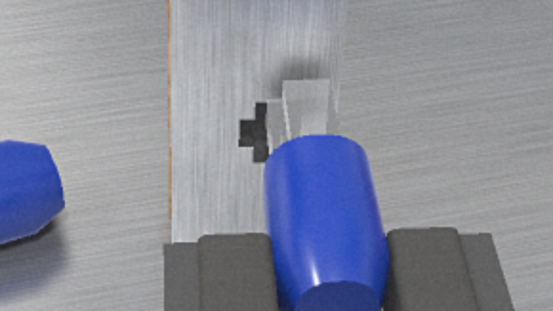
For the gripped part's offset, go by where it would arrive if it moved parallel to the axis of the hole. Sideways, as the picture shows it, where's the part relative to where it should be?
Too far right
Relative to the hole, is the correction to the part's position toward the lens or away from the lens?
Away from the lens
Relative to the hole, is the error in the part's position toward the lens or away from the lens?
Toward the lens
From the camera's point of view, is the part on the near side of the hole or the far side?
The near side.
